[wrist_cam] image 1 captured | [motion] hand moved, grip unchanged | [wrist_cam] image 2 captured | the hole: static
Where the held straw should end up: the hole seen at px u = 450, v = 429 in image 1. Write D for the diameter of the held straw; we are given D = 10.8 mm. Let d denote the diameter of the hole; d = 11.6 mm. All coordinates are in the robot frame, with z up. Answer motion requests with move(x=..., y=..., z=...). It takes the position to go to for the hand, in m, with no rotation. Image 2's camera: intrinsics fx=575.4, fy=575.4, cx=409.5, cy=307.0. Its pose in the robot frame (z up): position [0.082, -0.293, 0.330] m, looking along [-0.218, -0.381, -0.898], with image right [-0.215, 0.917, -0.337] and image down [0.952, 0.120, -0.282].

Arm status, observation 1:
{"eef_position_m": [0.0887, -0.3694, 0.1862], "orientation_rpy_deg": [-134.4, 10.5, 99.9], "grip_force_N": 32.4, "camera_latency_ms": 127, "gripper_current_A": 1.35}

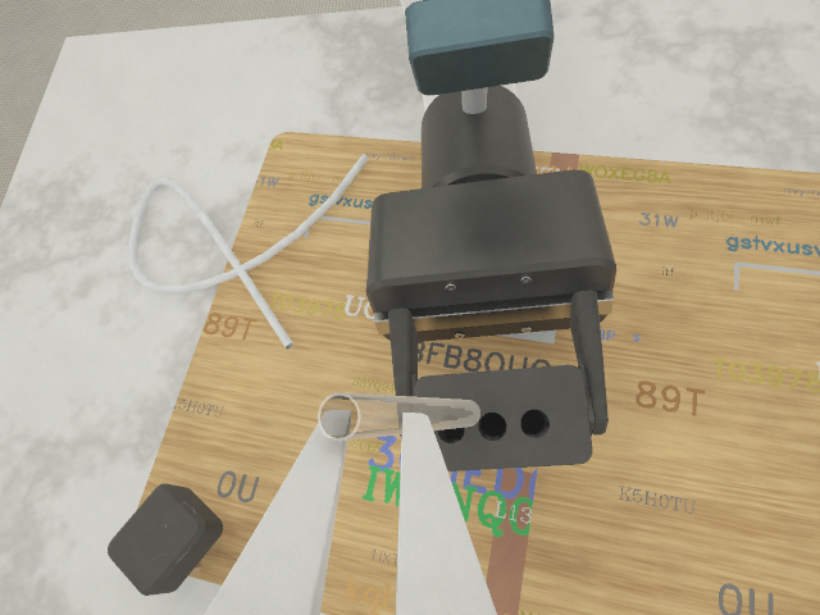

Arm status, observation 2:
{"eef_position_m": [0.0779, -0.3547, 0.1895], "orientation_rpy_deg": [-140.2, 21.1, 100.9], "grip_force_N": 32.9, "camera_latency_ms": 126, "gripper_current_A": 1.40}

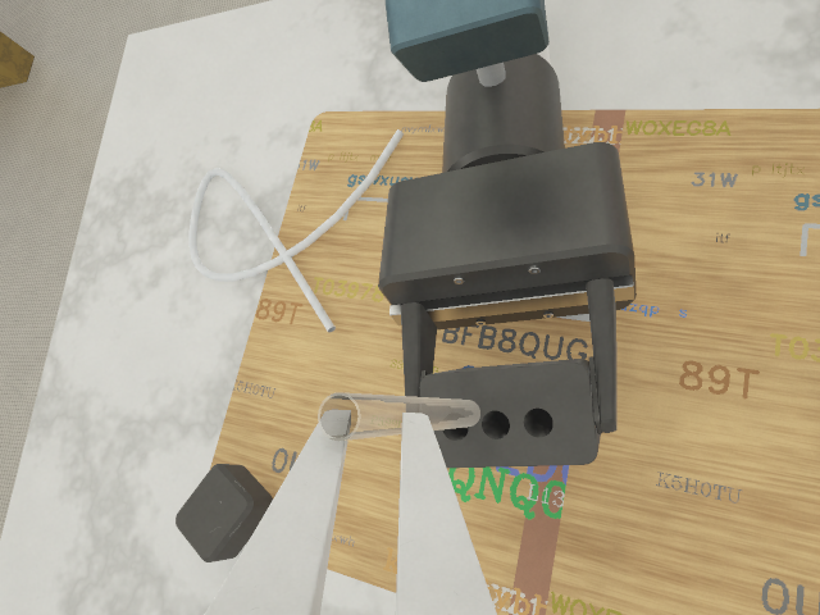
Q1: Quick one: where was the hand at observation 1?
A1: [0.0887, -0.3694, 0.1862]
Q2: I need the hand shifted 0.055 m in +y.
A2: move(x=0.0779, y=-0.2997, z=0.1895)
